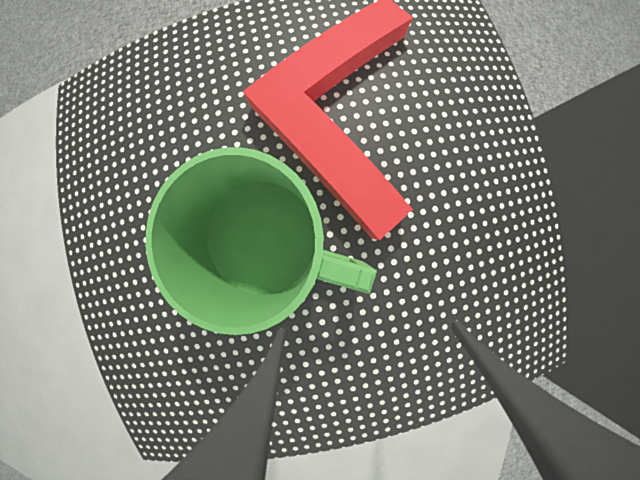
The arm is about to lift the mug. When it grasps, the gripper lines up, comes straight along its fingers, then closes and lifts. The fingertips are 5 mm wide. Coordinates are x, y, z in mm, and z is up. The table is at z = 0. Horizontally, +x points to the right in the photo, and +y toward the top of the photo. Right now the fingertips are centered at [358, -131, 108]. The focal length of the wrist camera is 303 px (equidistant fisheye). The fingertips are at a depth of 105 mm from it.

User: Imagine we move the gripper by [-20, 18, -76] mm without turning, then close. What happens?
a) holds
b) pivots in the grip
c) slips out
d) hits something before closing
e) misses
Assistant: a

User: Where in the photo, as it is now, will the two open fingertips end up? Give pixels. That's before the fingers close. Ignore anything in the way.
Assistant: [265, 262] and [369, 260]

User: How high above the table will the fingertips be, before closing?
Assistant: 32 mm
